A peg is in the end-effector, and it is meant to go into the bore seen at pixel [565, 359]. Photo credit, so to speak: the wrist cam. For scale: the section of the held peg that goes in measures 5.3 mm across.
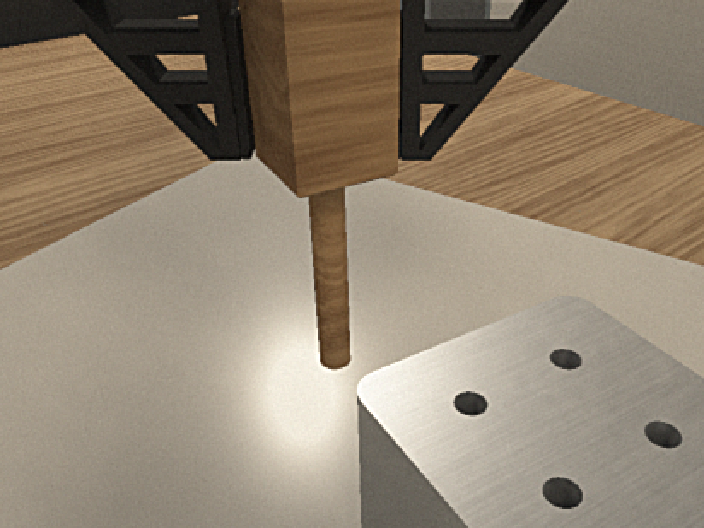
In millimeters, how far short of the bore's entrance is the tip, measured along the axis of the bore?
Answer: 6 mm
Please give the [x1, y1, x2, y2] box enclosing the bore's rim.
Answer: [549, 348, 582, 369]
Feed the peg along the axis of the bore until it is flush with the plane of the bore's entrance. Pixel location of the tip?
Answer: [336, 387]
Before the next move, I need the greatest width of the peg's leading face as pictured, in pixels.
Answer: 31 px
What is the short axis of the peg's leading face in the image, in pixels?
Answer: 20 px
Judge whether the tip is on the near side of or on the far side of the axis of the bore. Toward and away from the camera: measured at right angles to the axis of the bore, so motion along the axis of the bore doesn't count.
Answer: Near side
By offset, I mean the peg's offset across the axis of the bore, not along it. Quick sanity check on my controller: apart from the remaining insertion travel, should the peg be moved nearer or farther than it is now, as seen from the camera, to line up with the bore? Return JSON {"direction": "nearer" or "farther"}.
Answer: {"direction": "farther"}
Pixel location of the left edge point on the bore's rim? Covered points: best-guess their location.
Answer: [549, 357]
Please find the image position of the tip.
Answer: [335, 359]
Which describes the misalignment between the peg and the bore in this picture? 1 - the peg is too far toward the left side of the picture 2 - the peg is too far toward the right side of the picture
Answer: 1
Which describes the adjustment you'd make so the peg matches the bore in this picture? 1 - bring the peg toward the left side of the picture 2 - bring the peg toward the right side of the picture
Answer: 2
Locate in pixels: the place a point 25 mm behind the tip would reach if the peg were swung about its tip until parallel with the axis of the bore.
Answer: [328, 229]
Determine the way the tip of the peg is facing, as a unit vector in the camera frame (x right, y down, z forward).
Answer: [0.00, 0.82, 0.58]
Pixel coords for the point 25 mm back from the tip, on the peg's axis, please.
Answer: [328, 229]
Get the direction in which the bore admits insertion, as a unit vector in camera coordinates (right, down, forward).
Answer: [0.00, 0.82, 0.58]
